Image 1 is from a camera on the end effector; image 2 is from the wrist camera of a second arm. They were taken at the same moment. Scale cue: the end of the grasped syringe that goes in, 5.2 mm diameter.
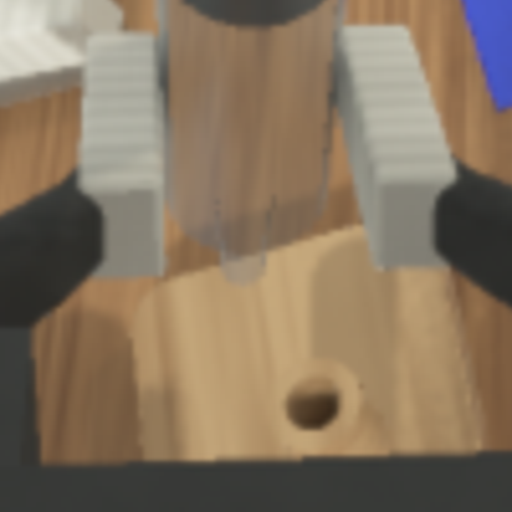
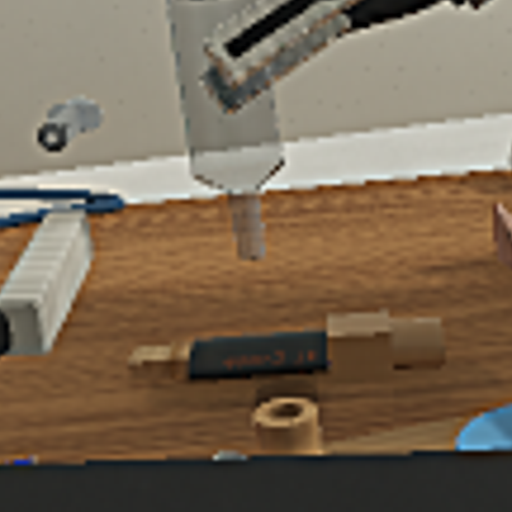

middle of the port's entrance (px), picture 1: (313, 403)
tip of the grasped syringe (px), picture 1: (242, 266)
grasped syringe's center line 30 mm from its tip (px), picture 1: (248, 77)
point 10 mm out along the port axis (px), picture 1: (282, 363)
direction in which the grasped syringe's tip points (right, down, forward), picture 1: [0.03, 0.61, 0.79]
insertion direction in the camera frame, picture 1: [0.38, 0.54, 0.75]
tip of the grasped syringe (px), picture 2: (252, 259)
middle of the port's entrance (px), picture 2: (285, 411)
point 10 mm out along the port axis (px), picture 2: (279, 354)
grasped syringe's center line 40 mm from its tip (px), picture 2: (214, 14)
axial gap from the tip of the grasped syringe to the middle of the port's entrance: 25.9 mm
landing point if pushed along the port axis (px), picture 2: (268, 409)
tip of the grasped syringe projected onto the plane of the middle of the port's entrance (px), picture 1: (325, 378)
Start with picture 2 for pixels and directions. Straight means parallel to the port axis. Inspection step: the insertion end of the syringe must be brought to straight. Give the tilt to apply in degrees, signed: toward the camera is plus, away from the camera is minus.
-20.6°
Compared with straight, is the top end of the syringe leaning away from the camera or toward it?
Away
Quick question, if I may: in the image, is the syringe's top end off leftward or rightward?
It is off 2.8° leftward.
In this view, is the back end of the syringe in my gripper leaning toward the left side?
Yes
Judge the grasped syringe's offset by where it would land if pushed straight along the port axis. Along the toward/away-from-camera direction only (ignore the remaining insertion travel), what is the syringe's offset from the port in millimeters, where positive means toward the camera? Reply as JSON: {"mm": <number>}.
{"mm": -1.4}
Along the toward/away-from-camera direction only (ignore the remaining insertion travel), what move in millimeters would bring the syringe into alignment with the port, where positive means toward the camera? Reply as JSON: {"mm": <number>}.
{"mm": 1.4}
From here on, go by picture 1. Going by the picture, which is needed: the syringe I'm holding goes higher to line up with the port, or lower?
lower
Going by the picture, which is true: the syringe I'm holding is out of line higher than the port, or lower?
higher
